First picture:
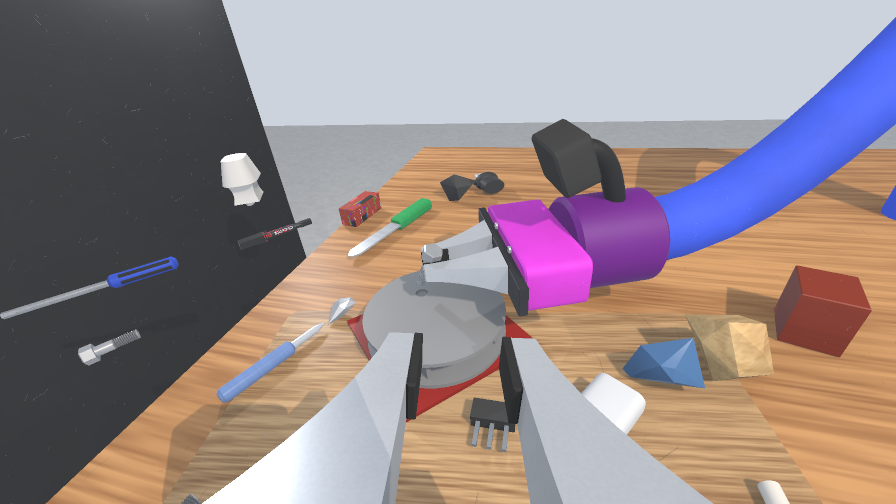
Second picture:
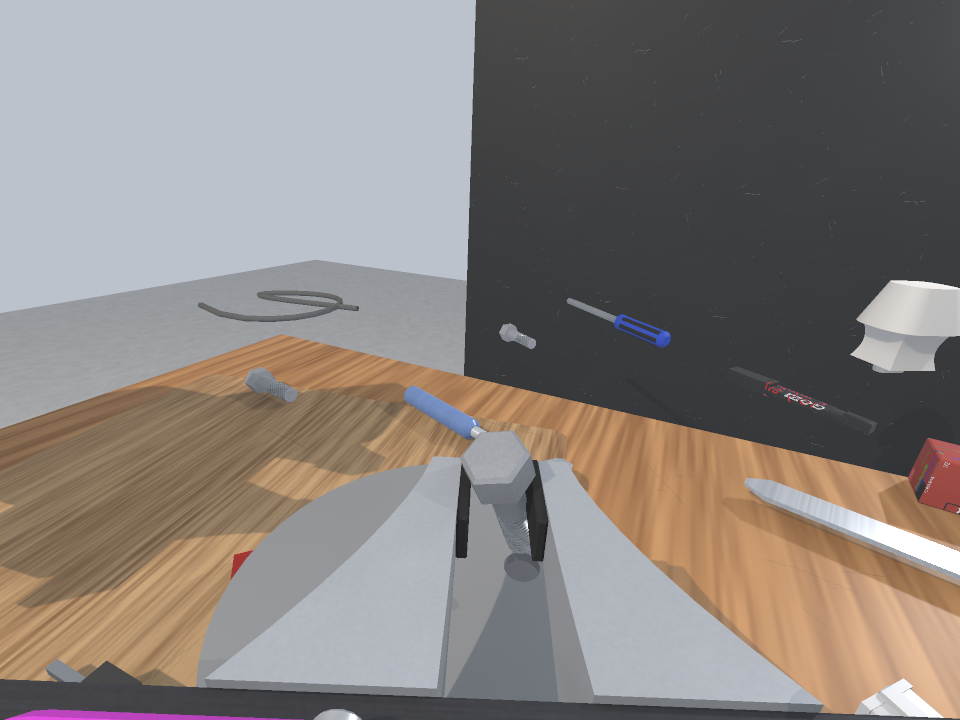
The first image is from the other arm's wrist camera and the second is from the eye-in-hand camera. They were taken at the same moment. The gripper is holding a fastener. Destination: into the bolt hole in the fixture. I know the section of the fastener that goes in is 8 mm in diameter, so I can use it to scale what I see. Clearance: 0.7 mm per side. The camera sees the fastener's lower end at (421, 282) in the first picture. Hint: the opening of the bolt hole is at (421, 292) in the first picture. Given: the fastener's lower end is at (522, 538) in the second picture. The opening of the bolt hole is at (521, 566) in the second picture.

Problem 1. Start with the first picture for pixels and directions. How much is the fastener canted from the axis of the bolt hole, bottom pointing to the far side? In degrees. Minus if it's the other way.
15.7
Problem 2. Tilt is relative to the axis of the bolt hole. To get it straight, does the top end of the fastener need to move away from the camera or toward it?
Away
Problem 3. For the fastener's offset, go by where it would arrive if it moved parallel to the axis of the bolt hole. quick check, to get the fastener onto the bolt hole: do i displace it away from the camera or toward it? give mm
away from the camera, 0.9 mm
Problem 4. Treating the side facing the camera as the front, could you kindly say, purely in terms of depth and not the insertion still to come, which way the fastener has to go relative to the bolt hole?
Toward the back
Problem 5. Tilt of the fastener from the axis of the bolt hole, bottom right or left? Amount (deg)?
18.5 deg left
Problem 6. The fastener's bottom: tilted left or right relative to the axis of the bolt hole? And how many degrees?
18.5 deg left
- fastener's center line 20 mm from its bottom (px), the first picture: (428, 264)
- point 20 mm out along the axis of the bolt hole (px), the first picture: (418, 271)
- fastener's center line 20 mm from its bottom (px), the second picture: (507, 495)
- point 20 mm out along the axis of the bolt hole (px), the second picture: (528, 504)
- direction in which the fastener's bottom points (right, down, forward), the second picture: [0.22, 0.74, 0.64]
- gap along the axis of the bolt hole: 10.4 mm
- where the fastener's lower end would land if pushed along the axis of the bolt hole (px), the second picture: (518, 570)
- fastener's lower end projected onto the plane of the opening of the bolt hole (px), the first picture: (423, 293)
